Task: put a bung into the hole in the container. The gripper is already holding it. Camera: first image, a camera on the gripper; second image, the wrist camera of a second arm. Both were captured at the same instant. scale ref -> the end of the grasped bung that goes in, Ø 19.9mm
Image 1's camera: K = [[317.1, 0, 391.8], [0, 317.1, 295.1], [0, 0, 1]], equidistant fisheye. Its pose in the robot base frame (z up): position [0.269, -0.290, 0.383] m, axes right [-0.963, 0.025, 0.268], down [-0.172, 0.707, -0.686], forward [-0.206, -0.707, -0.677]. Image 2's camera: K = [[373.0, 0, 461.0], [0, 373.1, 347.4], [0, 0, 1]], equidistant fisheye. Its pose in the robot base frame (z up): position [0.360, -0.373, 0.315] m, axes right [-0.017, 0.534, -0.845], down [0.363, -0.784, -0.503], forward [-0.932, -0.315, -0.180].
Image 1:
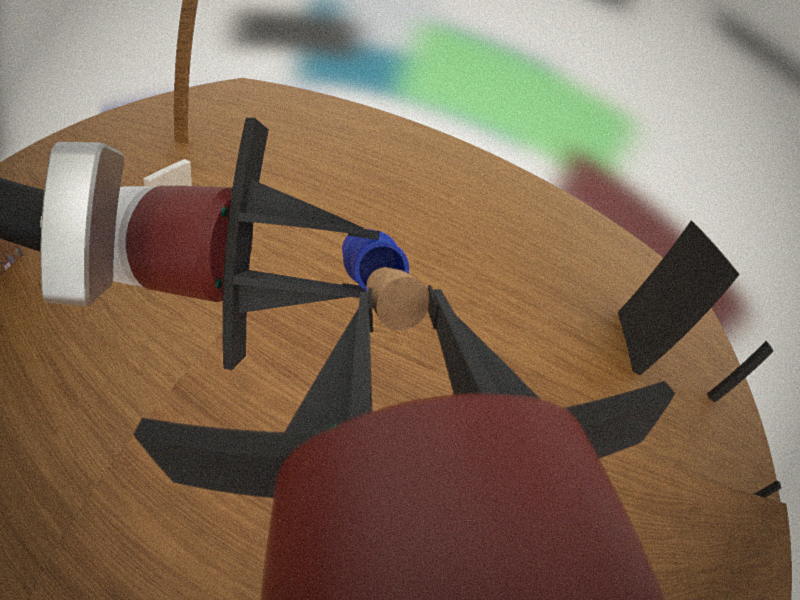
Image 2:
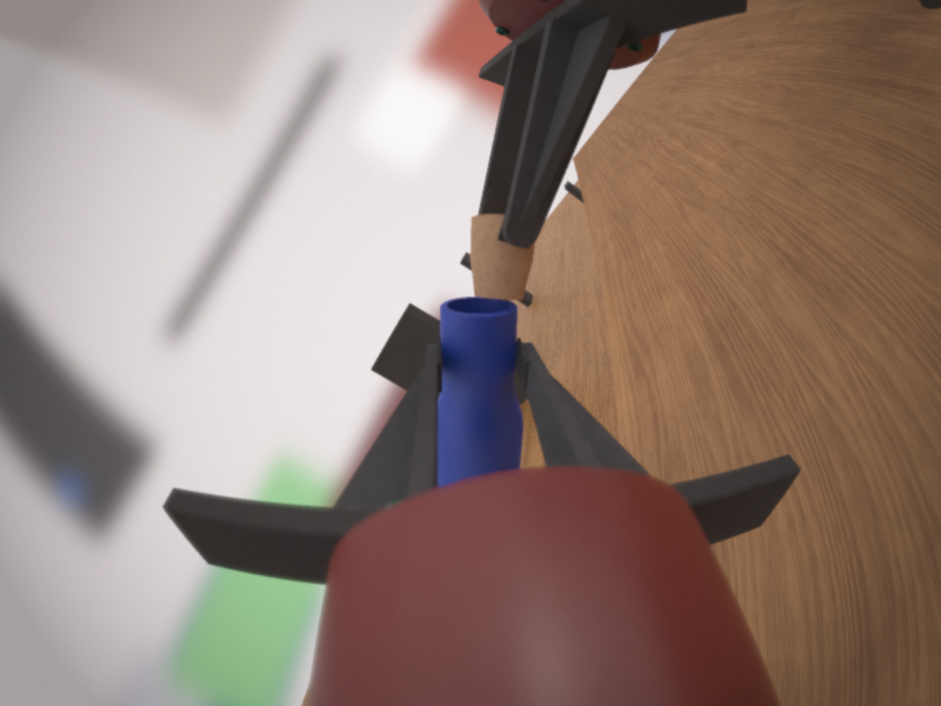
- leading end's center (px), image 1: [383, 284]
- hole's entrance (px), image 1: [382, 269]
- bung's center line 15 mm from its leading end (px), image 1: [395, 295]
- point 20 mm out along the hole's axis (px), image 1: [389, 276]
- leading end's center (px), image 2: [498, 297]
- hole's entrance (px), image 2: [478, 304]
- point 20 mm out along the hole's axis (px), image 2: [478, 241]
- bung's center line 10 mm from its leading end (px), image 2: [500, 266]
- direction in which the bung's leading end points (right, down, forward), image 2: [-0.07, 0.98, 0.18]
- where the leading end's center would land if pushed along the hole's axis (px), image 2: [498, 303]
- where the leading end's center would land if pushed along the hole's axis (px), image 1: [383, 283]

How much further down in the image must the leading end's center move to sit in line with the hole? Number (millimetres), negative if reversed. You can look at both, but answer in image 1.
-6.5

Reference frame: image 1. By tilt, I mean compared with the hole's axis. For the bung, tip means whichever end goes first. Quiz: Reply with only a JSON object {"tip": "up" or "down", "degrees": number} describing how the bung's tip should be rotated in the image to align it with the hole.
{"tip": "down", "degrees": 7}

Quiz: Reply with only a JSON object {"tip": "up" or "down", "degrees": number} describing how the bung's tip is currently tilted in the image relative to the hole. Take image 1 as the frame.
{"tip": "up", "degrees": 7}

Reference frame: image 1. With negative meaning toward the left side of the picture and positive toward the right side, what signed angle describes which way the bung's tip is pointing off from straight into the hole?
-10°
